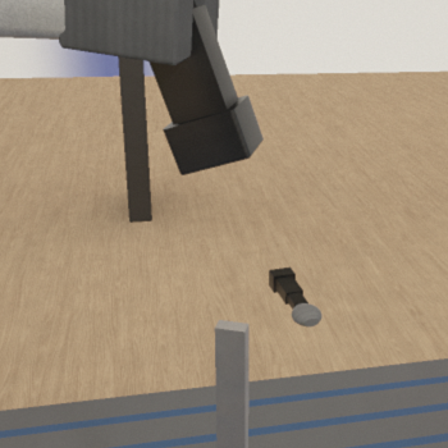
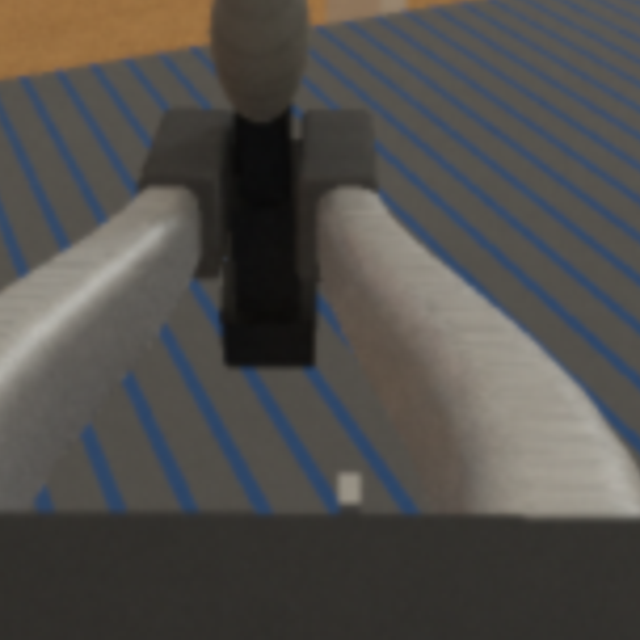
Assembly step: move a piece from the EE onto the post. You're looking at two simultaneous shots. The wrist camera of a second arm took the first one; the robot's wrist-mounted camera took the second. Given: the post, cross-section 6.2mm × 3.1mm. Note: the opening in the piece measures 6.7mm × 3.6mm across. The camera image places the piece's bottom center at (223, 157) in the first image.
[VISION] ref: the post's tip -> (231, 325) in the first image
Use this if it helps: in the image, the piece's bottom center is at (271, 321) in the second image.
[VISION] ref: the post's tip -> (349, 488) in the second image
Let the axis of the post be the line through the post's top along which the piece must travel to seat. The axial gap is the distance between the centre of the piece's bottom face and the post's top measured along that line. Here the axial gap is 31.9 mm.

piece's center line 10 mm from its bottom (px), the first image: (205, 110)
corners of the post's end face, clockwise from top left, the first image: (219, 319), (248, 323), (244, 332), (214, 327)
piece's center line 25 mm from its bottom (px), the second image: (266, 192)
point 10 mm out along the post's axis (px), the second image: (348, 433)
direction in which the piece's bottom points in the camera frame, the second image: [-0.01, 0.72, 0.69]
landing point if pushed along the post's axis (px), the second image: (281, 510)
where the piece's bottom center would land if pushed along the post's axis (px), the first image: (224, 299)
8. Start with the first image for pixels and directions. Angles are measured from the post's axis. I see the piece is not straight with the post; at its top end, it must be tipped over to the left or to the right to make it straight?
It must be tipped to the right.
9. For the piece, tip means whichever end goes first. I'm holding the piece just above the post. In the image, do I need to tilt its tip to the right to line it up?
No
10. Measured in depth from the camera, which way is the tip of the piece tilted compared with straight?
Toward the camera
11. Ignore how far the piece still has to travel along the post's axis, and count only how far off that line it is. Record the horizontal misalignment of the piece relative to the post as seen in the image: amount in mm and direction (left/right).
1.4 mm left
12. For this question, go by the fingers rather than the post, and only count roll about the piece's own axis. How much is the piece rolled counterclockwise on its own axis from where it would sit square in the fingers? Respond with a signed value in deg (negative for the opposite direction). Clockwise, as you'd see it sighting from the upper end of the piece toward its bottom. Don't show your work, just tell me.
0
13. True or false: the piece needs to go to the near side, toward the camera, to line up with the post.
True
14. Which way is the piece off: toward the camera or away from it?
Away from the camera, 10.6 mm.
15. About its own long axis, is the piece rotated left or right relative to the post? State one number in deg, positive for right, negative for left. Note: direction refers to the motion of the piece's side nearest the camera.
0
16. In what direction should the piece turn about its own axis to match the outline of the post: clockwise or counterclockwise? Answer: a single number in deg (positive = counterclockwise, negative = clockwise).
0
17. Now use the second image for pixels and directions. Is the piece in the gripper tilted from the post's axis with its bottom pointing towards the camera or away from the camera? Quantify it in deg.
19° away
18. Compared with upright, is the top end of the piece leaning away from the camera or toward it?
toward
